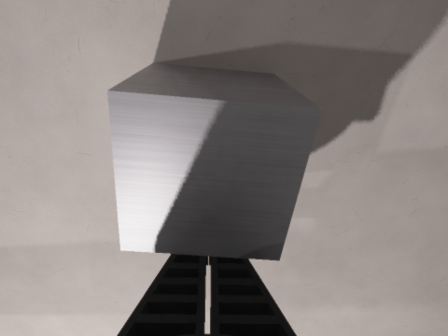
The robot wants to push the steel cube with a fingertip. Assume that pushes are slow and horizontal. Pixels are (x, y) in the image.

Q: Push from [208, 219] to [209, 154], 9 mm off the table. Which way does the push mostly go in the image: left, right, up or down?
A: up

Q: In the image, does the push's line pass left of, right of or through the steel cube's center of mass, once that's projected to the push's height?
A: Through it

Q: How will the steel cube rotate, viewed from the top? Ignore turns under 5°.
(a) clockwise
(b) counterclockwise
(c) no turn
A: c
